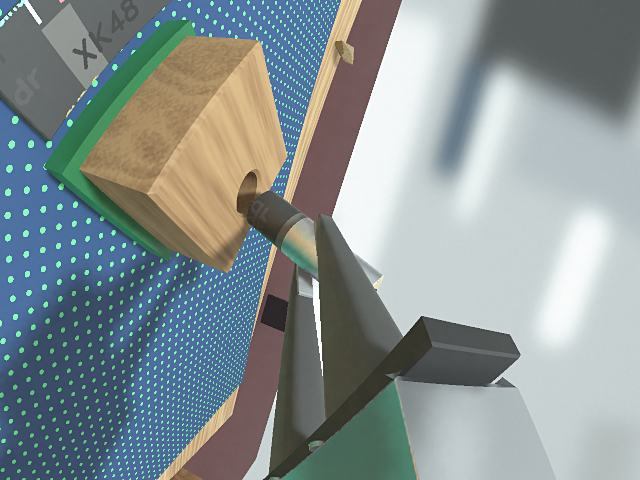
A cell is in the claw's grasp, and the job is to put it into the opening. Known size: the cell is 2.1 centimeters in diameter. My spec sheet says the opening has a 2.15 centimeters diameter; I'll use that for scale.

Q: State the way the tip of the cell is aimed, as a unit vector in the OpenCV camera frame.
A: [-0.76, -0.59, 0.28]

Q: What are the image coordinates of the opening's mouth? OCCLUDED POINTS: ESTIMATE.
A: [249, 193]

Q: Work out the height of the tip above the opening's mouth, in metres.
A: 0.0052

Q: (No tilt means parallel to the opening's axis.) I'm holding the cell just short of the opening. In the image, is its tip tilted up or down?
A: Up

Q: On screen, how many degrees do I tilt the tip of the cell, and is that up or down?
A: 18°, down

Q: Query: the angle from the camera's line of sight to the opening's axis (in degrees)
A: 65

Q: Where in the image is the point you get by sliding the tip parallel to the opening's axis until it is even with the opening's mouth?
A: [252, 204]

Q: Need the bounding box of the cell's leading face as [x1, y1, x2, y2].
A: [246, 189, 276, 224]

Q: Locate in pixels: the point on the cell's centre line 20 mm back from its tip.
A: [289, 229]

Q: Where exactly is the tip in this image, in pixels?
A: [261, 207]

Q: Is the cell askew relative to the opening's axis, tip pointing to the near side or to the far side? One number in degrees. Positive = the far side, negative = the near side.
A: 9

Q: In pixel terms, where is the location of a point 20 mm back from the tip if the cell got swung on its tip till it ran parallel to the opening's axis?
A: [297, 218]

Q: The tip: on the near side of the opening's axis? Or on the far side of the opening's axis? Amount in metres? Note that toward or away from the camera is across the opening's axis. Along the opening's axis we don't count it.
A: 0.0079 m to the far side

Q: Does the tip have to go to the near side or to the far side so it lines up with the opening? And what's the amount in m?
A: 0.0079 m to the near side

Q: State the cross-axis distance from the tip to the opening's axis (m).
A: 0.0093

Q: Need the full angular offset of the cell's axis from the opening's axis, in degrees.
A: 20
